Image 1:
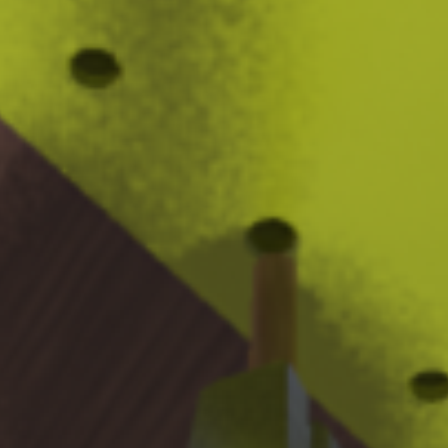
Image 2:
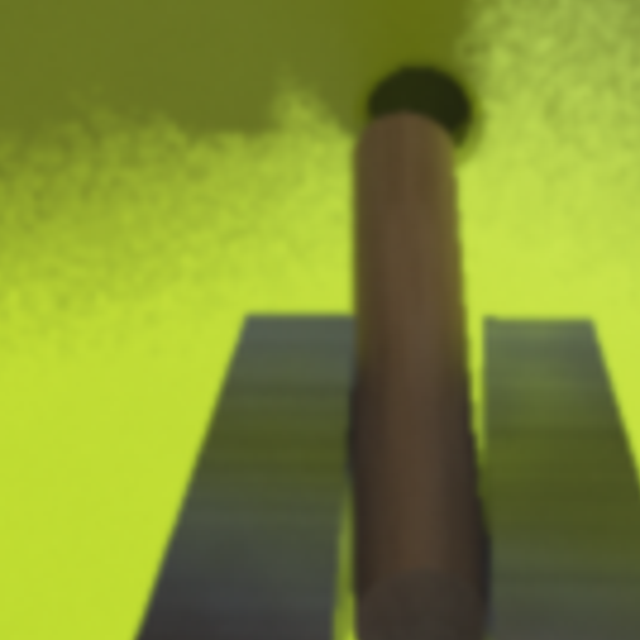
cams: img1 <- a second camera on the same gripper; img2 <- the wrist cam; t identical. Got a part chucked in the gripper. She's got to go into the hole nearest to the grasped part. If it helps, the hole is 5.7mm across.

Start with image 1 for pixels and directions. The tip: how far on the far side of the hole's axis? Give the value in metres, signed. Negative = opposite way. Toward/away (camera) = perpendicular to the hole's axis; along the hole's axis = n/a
0.001

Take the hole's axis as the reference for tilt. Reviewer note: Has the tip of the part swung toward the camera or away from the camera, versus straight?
The tip has swung 2° away from the camera.

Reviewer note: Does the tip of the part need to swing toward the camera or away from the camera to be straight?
The tip needs to swing 2° toward the camera.

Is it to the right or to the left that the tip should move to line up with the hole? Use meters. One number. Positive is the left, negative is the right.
0.000

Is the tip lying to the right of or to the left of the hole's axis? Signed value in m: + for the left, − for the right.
0.000
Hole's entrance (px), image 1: (272, 240)
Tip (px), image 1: (275, 270)
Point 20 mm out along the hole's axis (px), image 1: (268, 369)
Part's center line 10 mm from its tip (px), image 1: (274, 332)
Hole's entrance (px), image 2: (418, 120)
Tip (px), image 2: (403, 160)
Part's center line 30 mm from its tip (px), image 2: (415, 489)
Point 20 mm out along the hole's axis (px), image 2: (415, 304)
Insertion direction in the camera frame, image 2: [0.00, -0.45, 0.89]
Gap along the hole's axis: 0.004 m
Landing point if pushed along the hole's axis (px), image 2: (404, 122)
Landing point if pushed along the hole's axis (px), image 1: (276, 244)
